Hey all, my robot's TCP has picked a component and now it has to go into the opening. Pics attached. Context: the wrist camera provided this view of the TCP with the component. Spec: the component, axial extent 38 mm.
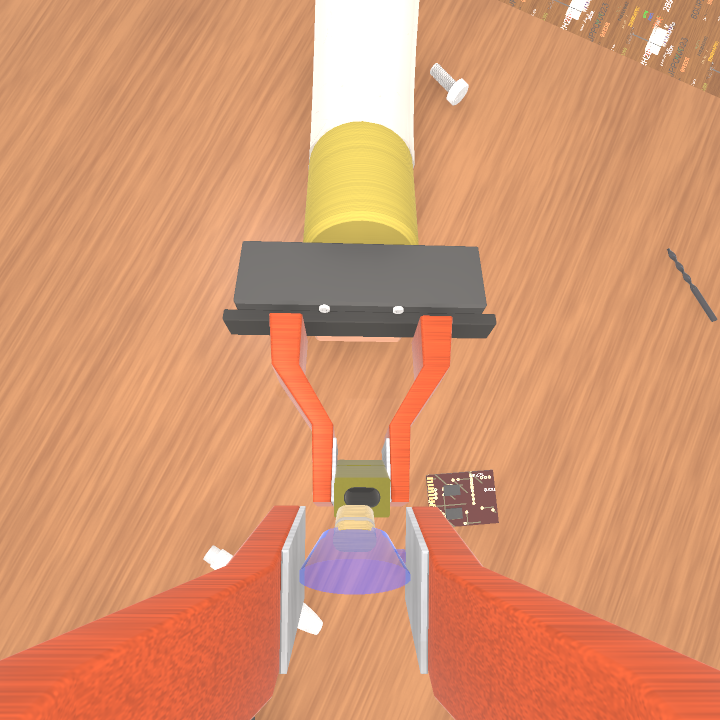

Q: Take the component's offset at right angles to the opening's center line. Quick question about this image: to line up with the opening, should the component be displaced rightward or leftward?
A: It should be displaced rightward.
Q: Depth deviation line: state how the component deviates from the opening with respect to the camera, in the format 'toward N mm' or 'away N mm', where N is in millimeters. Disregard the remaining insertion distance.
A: away 1.3 mm
